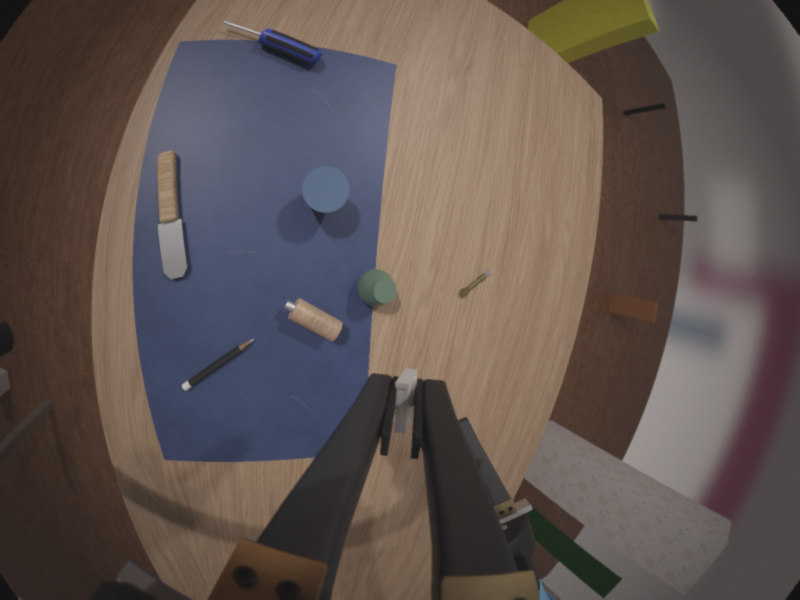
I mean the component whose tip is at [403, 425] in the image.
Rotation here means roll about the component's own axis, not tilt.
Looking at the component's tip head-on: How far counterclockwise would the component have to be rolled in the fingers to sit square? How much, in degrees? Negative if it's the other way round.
-10.2
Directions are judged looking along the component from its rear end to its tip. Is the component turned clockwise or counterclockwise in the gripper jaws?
clockwise
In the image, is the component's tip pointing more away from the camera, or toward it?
away
